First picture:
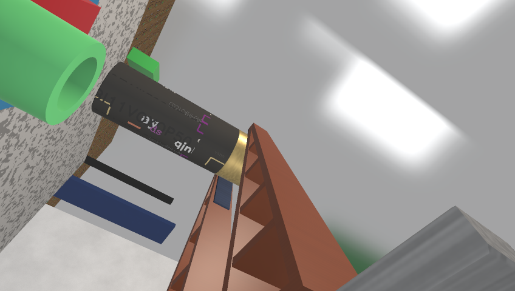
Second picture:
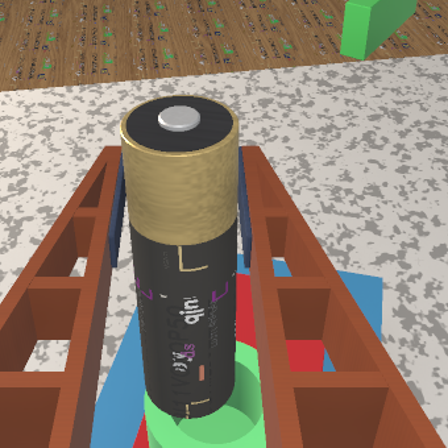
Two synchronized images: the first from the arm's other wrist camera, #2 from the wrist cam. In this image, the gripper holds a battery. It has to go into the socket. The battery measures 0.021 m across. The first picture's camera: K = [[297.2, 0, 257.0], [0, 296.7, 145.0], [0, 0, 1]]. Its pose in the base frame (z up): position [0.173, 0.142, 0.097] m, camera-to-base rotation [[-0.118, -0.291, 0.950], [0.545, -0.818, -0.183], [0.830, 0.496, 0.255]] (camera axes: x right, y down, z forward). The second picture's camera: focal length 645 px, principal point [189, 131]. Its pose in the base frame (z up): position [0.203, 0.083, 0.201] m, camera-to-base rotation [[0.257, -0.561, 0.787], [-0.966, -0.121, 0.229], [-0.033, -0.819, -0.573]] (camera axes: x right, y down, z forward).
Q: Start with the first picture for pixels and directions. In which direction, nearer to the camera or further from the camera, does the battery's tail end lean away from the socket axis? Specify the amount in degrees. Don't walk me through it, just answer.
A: 3° further

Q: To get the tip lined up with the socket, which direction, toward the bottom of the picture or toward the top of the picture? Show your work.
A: Tip at [106, 86], socket at [78, 84]
Gap along the axis ≈ 9.3 mm
Pushed straight in, it lands at [81, 72]
Its miss has a component of 12.6 px toward the top of the picture
Scale that way ≈ 2.78 px/mm
Offset = 12.6 / 2.78 = 4.5 mm
Final answer: Down

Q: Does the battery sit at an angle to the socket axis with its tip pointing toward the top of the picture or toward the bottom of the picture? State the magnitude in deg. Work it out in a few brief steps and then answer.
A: Tip at [106, 86]
50 mm back along its center line: [224, 150]
If it were straight, that would be at [224, 153]
The difference has a component of 2.8 px toward the top of the picture
At about 2.43 px/mm, that's 2.8 / 2.43 = 1.2 mm
Its tail end leans asin(1.2 / 50) = 1° that way, so its tip points toward the bottom of the picture
Final answer: 1° down

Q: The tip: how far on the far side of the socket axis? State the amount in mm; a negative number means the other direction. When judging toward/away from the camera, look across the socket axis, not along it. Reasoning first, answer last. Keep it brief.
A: The first picture: tip at [106, 86], socket at [78, 84]
The second picture: tip at [189, 379], socket at [215, 397]
Let g be the gap along the axis, d the offset away from the first picture's camera, and s the offset downward in the first picture
s ≈ -4.5 mm
In the first picture it looks 7.7 mm out along the axis: 0.96 g + 0.29 d + 0.01 s = 7.7
In the second picture it looks 4.0 mm out along the axis: 0.54 g + 0.73 d - 0.43 s = 4.0
Solving: g = 9.3 mm, d = -4.0 mm
Final answer: -4.0
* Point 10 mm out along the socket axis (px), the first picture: [104, 99]
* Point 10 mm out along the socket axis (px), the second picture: [215, 372]
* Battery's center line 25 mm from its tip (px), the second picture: [186, 303]
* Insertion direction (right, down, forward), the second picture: [0.03, 0.82, 0.57]
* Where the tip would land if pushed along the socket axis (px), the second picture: [191, 402]

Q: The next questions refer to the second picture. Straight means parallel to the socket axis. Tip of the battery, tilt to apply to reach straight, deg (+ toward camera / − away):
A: -3°

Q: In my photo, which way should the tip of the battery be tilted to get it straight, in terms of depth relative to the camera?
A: Away from the camera
